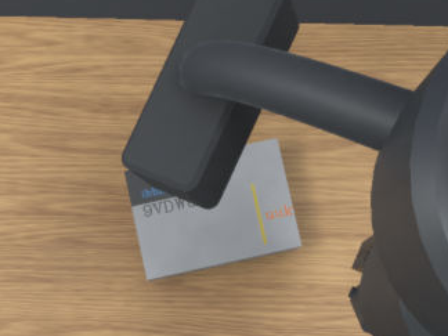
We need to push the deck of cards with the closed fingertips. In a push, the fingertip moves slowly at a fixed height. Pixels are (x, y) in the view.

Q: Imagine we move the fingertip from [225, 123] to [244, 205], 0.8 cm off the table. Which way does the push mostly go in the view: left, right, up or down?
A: down

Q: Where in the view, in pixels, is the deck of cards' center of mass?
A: [212, 210]

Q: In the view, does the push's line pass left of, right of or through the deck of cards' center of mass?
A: Right of it

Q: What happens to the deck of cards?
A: It slides, and turns clockwise by about 35° (seen from above).
